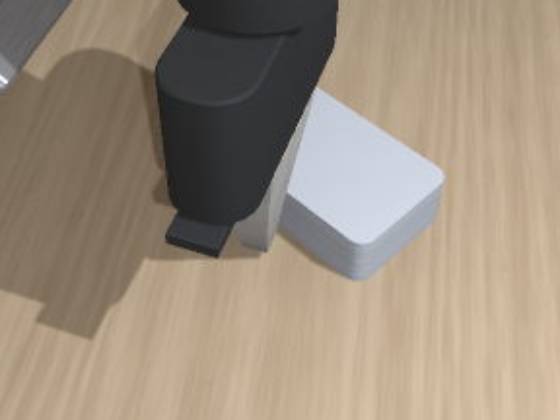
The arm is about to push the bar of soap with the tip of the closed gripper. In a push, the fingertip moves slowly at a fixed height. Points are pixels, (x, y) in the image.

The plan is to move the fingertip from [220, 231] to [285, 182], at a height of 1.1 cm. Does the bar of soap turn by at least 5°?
Yes
